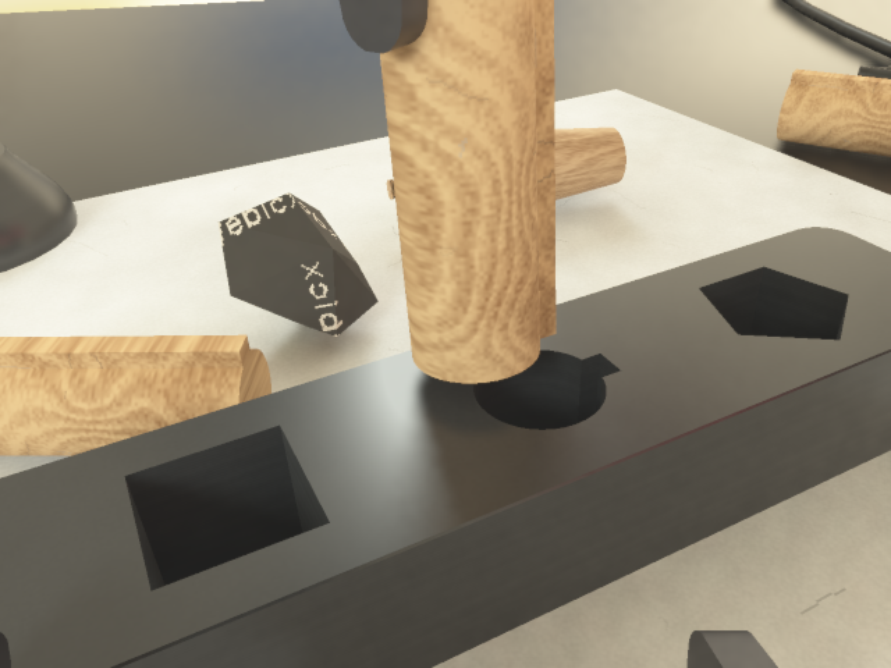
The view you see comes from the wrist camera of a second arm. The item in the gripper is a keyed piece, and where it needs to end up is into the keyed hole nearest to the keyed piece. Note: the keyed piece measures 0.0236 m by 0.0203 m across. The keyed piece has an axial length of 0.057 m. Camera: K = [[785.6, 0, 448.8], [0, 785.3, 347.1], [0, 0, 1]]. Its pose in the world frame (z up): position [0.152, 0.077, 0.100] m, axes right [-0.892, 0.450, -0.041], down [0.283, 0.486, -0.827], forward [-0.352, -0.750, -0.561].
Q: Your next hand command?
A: Tilt the keyed piece's rear end 2.0° to the right and 5.3° toward the viewer, pivoting on its tip. Shift the keyed piece 10.0 mm to the right and 4.4 mm toward the viewer. Then slide it straight in.

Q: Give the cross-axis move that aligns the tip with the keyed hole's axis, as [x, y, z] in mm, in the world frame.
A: [-6.4, 8.9, 0.0]

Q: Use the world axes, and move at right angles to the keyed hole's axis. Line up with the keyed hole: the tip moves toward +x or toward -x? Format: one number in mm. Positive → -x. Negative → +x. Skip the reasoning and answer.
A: 6.4

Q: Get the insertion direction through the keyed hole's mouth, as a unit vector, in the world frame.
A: [0.00, 0.00, -1.00]

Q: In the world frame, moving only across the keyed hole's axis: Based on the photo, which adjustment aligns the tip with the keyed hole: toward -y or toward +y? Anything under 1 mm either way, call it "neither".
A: +y
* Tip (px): (475, 349)
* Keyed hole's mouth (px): (539, 386)
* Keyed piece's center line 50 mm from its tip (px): (454, 9)
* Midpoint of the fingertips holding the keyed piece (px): (452, 24)
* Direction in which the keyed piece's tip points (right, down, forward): [0.07, 0.87, 0.48]
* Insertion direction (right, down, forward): [0.04, 0.83, 0.56]
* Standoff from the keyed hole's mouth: 4.0 mm
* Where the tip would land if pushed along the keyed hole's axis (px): (476, 370)
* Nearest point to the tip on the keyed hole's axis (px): (539, 366)
